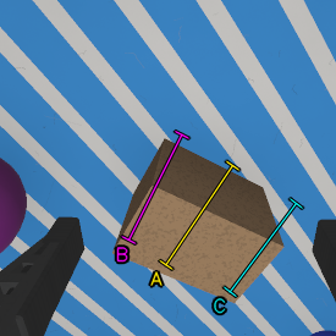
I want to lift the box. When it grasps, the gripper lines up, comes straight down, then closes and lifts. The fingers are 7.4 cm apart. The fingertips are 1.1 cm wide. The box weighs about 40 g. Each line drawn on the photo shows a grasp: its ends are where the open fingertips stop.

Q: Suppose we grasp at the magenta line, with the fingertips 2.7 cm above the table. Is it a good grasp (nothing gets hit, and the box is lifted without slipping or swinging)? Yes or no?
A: Yes
